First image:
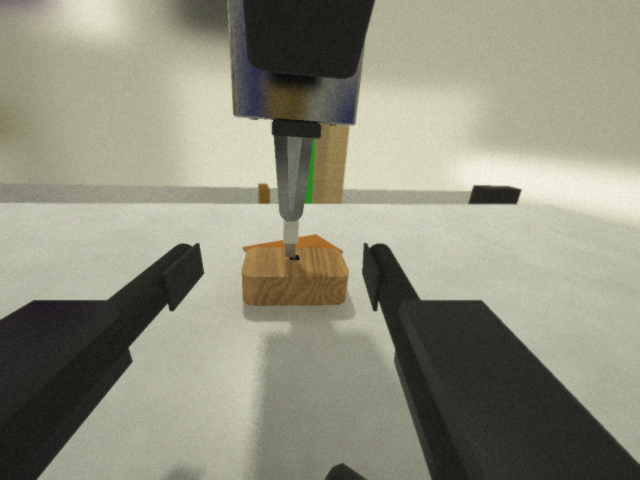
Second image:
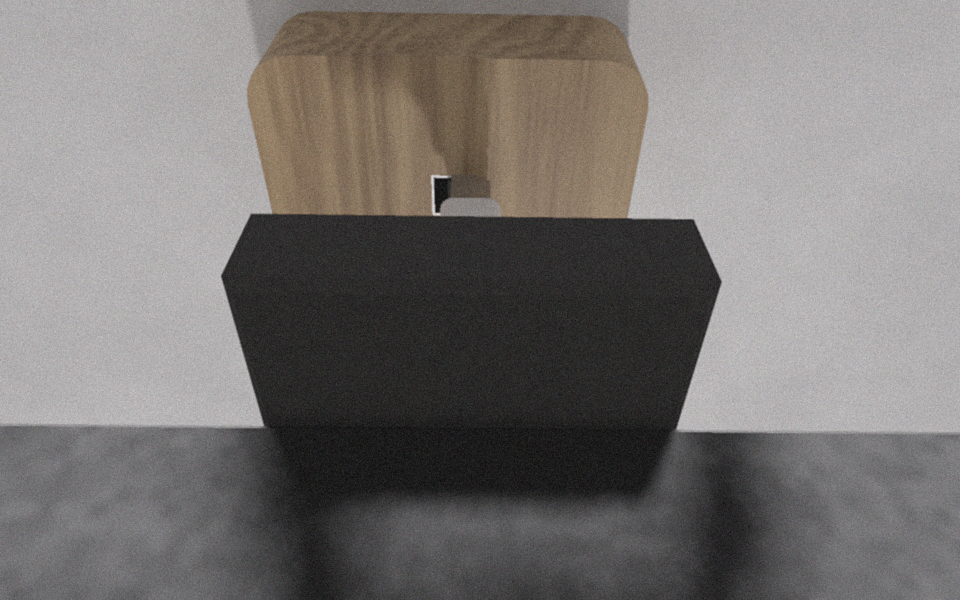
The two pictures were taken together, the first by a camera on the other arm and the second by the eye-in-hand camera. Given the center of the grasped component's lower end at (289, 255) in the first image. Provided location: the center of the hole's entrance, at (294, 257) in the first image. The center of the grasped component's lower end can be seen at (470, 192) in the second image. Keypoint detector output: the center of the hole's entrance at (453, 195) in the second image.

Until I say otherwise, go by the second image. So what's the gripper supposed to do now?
Swing the grasped component's rear end 2 deg farther from the camera, pivoting on its tip. Shift the grasped component 3.4 mm left and 3.2 mm farther from the camera. Then guide it straight in.
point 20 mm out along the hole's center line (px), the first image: (295, 232)
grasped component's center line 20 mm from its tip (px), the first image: (290, 229)
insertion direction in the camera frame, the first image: [-0.07, 0.92, 0.38]
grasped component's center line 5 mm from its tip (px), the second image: (470, 206)
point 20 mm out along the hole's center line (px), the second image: (450, 257)
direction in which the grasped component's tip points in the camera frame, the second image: [0.00, -0.64, 0.77]
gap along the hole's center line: 3.6 mm
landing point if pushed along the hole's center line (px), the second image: (471, 182)
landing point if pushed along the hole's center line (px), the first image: (289, 259)
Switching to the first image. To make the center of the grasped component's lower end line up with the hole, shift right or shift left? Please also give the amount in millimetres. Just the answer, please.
right, 3.4 mm
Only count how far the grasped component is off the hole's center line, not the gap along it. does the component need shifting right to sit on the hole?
yes
